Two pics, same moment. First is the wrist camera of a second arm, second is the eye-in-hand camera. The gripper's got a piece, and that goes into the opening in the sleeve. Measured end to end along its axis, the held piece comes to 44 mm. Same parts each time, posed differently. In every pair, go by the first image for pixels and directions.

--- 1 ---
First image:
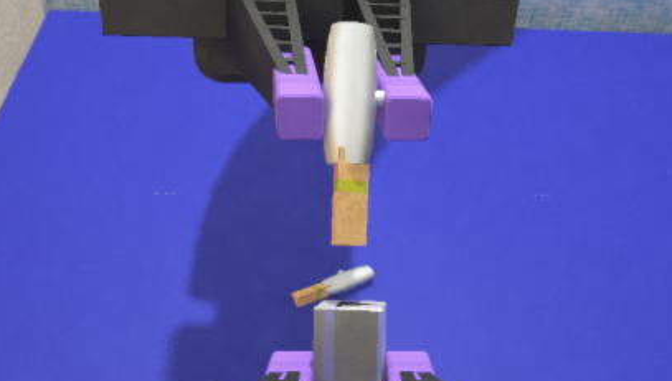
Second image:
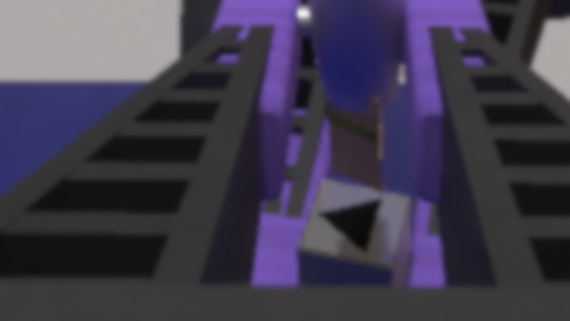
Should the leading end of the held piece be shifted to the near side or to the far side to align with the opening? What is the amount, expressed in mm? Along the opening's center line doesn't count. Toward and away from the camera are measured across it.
0.3 mm to the near side

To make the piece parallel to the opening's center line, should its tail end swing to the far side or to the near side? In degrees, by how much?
3° to the near side

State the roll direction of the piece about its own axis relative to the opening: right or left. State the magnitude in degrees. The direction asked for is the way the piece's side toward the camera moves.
14° right

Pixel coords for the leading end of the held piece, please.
x=344, y=245

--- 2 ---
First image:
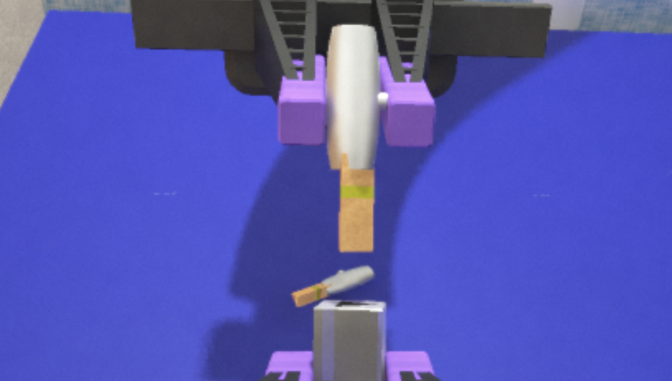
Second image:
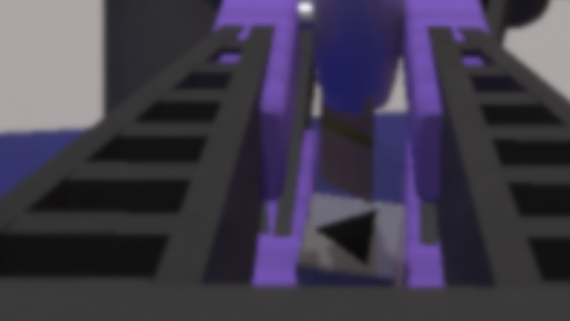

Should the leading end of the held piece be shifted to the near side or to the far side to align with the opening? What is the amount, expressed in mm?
0.2 mm to the far side

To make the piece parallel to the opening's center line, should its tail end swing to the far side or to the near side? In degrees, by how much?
0°

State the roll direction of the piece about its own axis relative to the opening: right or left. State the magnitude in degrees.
9° right

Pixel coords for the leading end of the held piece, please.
x=350, y=251

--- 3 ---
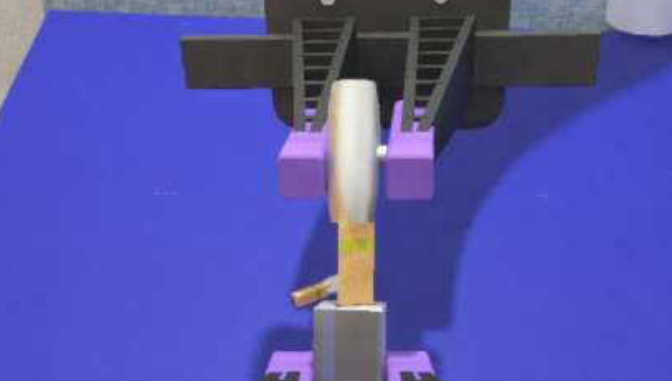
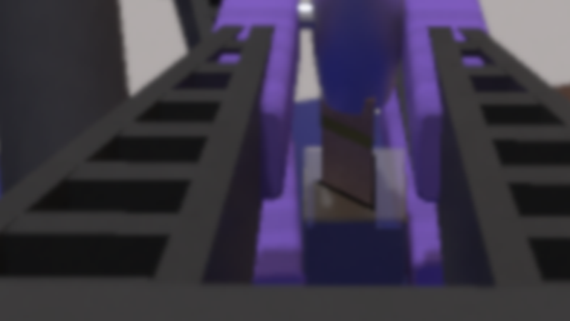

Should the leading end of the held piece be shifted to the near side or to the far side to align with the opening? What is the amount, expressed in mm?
0.0 mm

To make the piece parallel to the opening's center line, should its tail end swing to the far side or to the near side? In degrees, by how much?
0°

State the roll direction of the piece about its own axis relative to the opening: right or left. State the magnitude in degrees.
0°

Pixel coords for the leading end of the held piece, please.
x=351, y=303

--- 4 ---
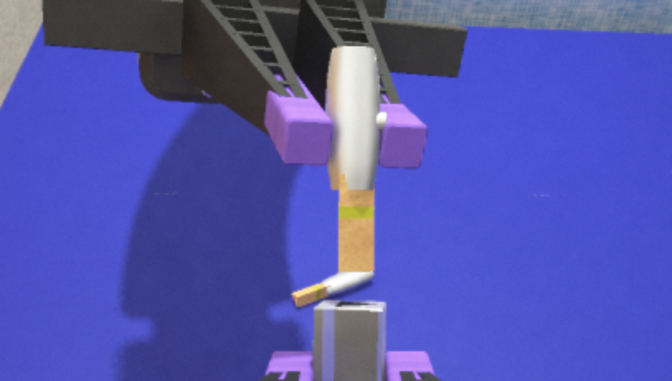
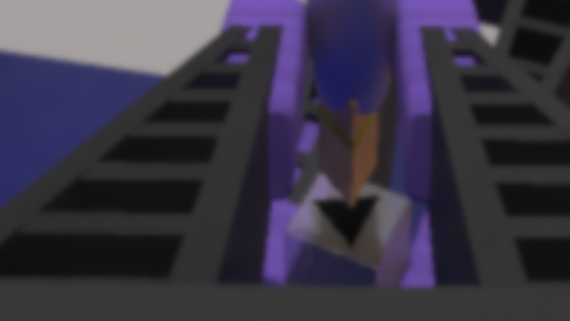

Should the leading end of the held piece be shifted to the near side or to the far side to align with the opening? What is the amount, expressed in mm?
0.1 mm to the far side

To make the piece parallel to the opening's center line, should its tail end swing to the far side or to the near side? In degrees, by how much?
0°

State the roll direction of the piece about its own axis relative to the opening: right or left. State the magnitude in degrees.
0°

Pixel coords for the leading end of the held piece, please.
x=351, y=271

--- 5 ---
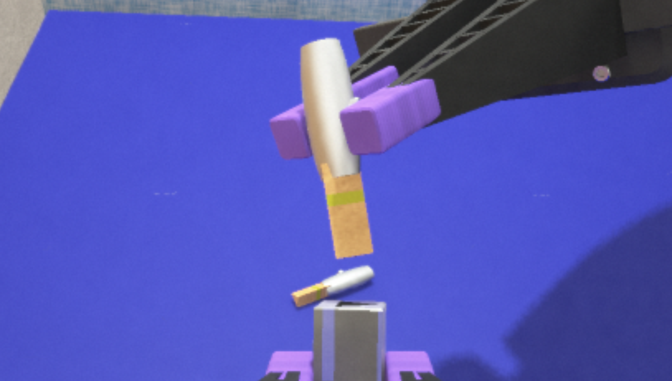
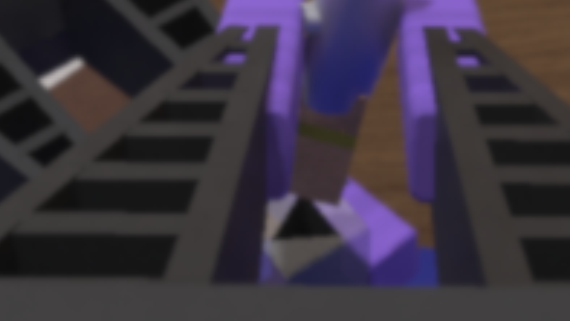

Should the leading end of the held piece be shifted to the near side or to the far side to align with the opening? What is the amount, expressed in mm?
2.3 mm to the near side

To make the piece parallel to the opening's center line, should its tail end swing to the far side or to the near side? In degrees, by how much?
4° to the near side

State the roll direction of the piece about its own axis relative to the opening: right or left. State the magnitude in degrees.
16° left

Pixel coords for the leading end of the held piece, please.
x=353, y=256

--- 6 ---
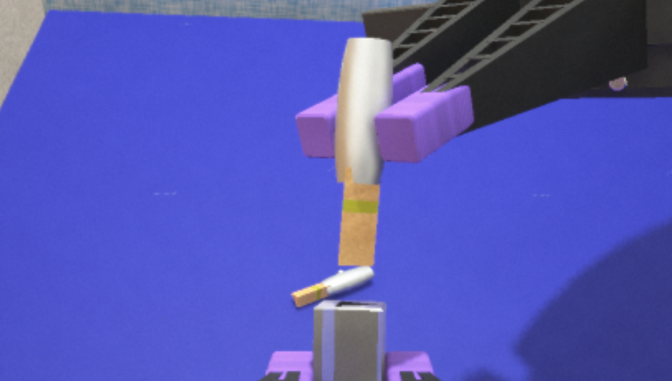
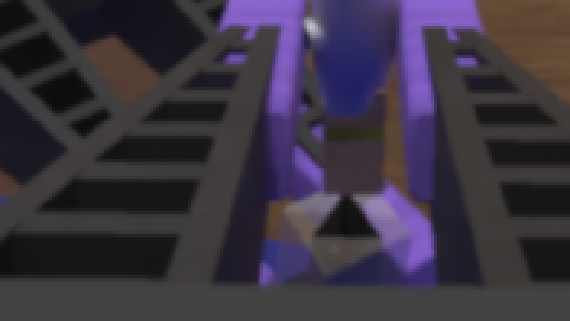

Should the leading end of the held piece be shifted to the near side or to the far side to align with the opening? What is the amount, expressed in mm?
0.0 mm

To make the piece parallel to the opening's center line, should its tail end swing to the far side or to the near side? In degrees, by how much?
3° to the far side

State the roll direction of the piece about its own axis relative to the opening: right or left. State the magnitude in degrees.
1° left

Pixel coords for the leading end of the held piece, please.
x=351, y=264
